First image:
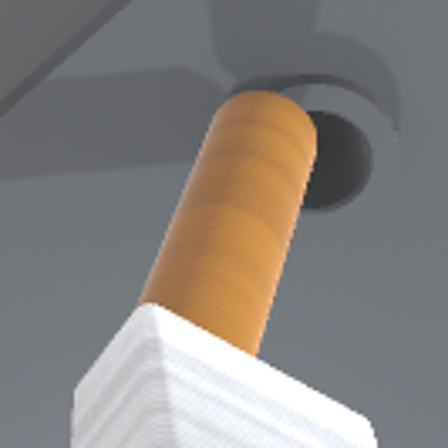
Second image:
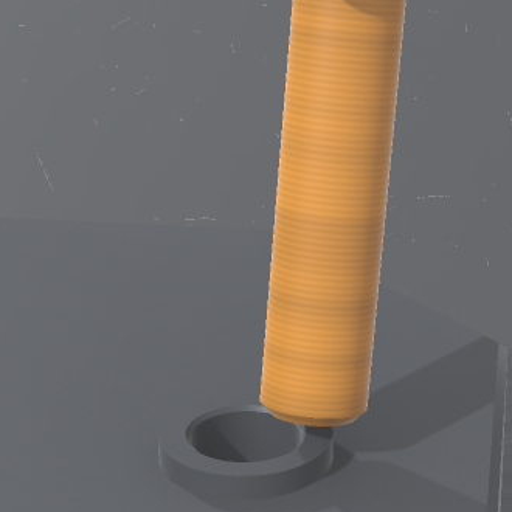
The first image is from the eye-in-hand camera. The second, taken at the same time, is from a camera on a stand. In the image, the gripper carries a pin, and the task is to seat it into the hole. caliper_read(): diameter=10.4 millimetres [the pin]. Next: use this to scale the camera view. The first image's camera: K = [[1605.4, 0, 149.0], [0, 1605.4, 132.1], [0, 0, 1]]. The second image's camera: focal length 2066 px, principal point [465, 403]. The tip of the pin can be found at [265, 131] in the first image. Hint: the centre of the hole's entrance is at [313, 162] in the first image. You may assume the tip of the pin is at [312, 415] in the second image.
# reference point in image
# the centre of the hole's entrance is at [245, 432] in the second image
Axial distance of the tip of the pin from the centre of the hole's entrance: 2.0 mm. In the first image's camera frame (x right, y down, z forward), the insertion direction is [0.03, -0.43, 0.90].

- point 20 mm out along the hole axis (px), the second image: [242, 244]

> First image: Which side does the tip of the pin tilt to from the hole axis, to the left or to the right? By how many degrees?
right, 13.1°

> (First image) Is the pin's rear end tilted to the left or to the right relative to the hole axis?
left
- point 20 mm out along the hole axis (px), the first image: [327, 265]

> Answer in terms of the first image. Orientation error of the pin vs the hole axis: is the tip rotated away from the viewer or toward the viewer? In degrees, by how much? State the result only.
toward, 5.2°

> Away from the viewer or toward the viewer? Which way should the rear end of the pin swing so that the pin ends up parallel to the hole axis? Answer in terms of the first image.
toward
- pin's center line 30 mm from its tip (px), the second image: [339, 106]

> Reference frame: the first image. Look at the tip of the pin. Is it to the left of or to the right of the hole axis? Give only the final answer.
left

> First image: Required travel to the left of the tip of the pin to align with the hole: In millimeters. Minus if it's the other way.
-4.3
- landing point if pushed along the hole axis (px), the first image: [265, 122]
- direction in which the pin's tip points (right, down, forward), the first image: [0.24, -0.52, 0.82]

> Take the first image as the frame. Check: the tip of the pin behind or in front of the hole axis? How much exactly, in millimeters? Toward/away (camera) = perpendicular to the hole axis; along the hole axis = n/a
in front, 4.9 mm

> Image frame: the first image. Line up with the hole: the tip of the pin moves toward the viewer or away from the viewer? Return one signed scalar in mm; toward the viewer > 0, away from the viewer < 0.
-4.9
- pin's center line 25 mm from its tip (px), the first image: [211, 287]
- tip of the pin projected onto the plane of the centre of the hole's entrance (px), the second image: [312, 433]
